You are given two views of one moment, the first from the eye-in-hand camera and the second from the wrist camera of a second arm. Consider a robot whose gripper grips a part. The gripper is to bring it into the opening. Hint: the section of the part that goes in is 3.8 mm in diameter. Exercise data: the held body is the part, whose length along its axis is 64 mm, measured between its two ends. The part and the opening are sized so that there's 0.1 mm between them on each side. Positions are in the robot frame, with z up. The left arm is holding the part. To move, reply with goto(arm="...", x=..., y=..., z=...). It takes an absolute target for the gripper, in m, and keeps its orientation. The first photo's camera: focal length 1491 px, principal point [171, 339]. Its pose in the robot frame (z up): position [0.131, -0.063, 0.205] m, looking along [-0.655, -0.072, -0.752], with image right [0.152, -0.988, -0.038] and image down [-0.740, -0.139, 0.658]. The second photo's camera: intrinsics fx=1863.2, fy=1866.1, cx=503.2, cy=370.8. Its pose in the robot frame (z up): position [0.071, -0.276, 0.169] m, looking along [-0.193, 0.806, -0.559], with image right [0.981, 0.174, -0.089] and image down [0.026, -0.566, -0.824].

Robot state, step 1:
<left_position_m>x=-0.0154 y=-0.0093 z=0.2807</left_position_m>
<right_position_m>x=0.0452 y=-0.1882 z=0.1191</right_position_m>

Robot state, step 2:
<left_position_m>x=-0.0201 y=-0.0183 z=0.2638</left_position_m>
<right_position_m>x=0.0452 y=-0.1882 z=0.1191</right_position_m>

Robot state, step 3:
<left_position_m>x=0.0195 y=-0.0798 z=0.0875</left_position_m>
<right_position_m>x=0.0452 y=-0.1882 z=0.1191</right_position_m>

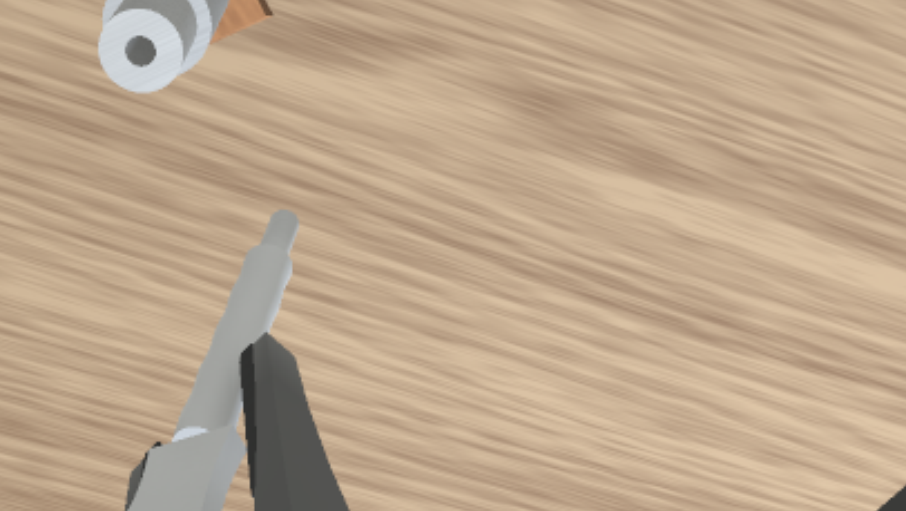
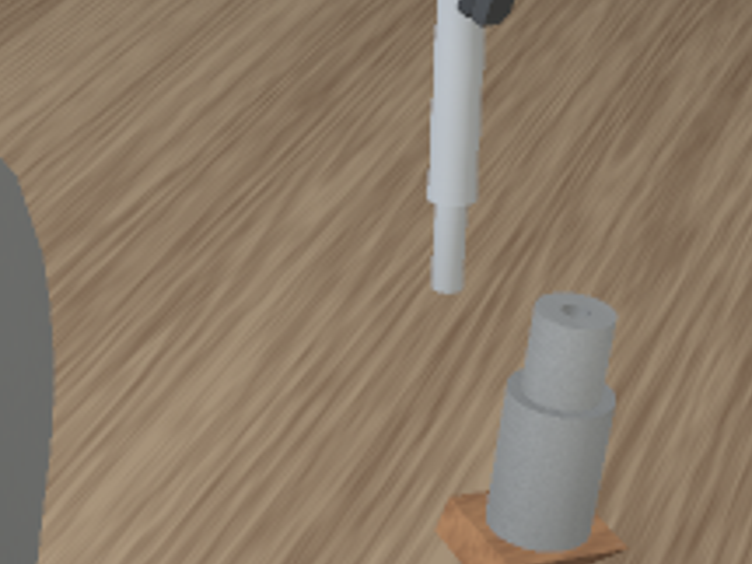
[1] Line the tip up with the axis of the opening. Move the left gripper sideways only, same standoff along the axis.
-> goto(arm="left", x=0.0333, y=-0.0571, z=0.0809)
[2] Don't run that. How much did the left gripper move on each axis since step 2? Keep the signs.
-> x=0.0396 y=-0.0615 z=-0.1763
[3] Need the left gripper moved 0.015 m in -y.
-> goto(arm="left", x=0.0195, y=-0.0948, z=0.0875)
